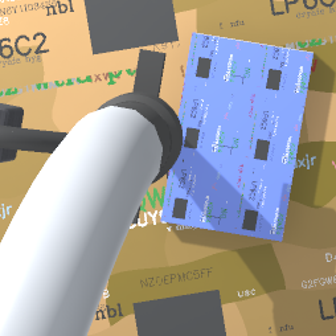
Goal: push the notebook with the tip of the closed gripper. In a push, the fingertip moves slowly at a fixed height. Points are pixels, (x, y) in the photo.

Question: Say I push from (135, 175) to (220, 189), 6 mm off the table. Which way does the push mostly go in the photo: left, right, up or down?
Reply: right

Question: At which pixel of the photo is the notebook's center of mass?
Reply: (237, 136)

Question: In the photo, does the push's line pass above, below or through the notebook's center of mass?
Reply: Below it

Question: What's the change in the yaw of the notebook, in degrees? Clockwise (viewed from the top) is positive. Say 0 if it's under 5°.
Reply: -23
